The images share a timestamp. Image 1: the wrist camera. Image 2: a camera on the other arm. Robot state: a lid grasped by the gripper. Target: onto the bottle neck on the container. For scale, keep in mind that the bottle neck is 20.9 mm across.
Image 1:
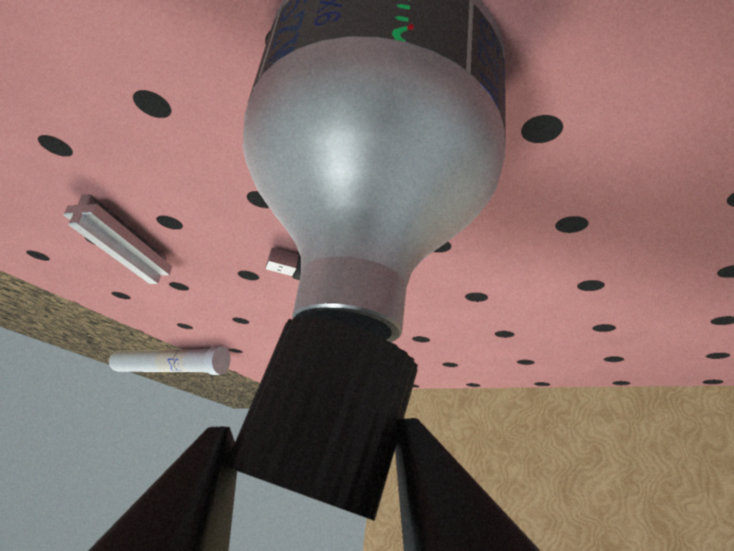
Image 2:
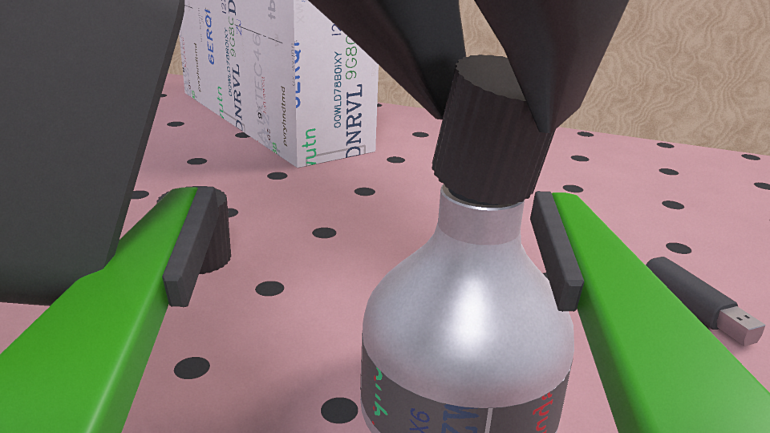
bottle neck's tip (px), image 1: [346, 328]
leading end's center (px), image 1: [350, 348]
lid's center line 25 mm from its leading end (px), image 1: [301, 487]
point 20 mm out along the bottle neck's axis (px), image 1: [330, 438]
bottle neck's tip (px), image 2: [482, 190]
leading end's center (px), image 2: [482, 175]
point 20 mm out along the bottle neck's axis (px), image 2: [491, 112]
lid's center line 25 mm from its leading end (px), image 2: [510, 81]
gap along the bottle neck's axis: 4 mm
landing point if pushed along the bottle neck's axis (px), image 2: [481, 188]
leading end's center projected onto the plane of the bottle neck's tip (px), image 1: [353, 330]
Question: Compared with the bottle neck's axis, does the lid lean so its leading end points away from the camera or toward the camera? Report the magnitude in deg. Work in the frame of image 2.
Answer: away, 7°
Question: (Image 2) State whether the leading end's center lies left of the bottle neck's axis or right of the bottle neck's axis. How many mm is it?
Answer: 0 mm
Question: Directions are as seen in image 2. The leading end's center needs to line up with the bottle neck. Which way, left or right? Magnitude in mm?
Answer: 0 mm
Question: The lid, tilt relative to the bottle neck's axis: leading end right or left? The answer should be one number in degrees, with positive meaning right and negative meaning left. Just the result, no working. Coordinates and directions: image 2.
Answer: -9
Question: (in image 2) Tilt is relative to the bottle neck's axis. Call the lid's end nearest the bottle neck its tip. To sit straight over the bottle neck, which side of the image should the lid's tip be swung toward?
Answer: Right
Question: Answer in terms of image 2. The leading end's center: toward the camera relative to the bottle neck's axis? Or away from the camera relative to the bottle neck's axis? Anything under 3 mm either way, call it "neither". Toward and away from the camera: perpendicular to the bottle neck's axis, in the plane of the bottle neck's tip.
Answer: neither
